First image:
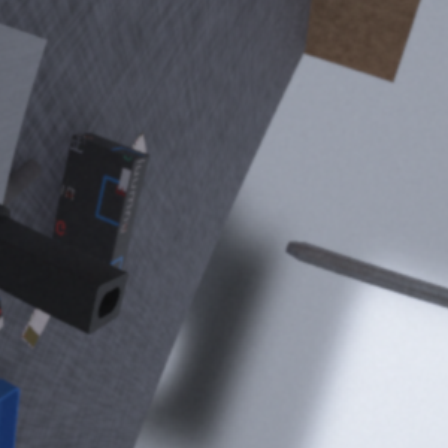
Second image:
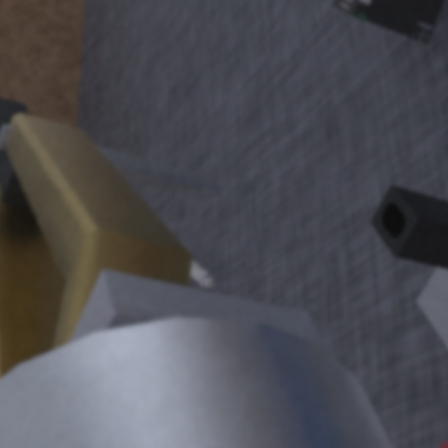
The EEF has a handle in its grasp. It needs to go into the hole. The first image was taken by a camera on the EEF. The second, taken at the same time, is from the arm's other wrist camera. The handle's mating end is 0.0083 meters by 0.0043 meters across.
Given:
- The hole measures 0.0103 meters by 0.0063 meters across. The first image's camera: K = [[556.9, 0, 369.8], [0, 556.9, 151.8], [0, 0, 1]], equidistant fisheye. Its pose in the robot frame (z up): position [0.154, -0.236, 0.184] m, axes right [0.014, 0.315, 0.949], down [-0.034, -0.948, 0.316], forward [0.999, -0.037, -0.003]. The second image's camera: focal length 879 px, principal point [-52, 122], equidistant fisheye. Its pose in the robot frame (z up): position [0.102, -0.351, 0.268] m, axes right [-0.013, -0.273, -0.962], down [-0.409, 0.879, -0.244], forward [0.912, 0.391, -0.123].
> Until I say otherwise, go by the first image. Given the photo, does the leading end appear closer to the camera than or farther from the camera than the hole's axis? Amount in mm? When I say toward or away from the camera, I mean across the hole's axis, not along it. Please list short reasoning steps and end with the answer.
The first image: leading end at [287, 246], hole at [109, 302]
The second image: leading end at [216, 189], hole at [393, 220]
Let g be the gap along the axis, d the offset away from the first image's camera, and s the offset downward in the first image
s ≈ -27.2 mm
In the first image it looks 35.6 mm out along the axis: 0.94 g + 0.34 d + 0.04 s = 35.6
In the second image it looks 3.8 mm across the axis (down is positive): -0.66 d - 0.75 s = 3.8
Solving: g = 29.9 mm, d = 25.2 mm
Final answer: farther, 25.2 mm
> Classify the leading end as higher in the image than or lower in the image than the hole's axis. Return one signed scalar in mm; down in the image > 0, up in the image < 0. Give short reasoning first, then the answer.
Leading end at [287, 246], hole at [109, 302]
Gap along the axis ≈ 30.0 mm
Pushed straight in, it lands at [180, 207]
Its miss has a component of 114.6 px up in the image
Scale that way ≈ 4.21 px/mm
Offset = 114.6 / 4.21 = 27.2 mm
Final answer: -27.2
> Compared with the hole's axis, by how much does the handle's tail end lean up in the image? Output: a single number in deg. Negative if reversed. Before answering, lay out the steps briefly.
Leading end at [287, 246]
30 mm back along its center line: [401, 283]
If it were straight, that would be at [401, 283]
The difference has a component of 0.0 px up in the image
At about 3.92 px/mm, that's 0.0 / 3.92 = 0.0 mm
Its tail end leans asin(0.0 / 30) = 0° that way
Final answer: 0
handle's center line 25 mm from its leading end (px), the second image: [127, 166]
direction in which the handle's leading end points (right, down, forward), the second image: [0.96, 0.24, 0.12]
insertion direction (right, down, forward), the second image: [0.96, 0.24, 0.12]
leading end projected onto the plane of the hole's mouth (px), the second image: [312, 213]
